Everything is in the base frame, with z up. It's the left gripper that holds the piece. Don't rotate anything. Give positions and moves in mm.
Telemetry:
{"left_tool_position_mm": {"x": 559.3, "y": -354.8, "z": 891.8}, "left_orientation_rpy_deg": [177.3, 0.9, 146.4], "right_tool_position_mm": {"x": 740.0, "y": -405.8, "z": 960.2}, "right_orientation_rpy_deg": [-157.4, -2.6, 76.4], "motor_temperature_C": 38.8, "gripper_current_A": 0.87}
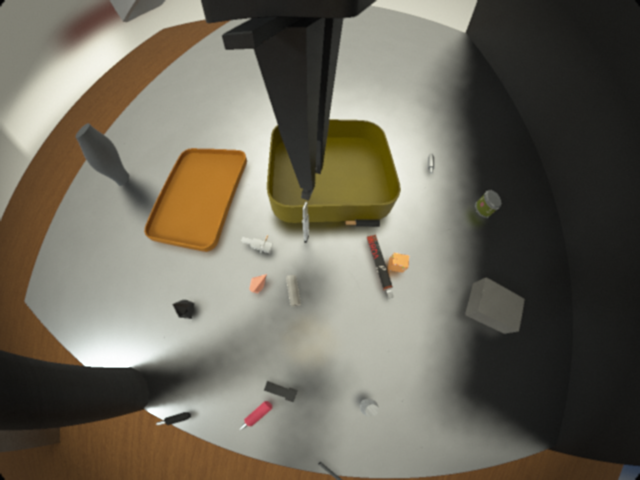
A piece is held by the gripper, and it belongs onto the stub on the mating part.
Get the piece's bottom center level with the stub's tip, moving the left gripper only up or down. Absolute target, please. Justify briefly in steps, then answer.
Now at {"x": 559.3, "y": -354.8, "z": 891.8}
Move by {"x": 0.0, "y": 0.0, "z": -26.8}
x: 559.3 + 0.0 = 559.3
y: -354.8 + 0.0 = -354.8
z: 891.8 - 26.8 = 865.0
Answer: {"x": 559.3, "y": -354.8, "z": 865.0}
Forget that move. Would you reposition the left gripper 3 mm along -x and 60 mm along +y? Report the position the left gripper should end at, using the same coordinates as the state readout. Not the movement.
{"x": 556.3, "y": -294.8, "z": 891.8}
